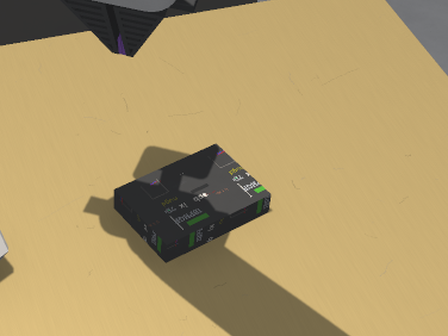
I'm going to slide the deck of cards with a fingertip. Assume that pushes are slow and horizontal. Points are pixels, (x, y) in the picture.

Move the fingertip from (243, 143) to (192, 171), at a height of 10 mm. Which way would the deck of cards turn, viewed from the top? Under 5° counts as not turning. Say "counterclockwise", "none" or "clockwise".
counterclockwise

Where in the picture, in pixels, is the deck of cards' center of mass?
(191, 201)
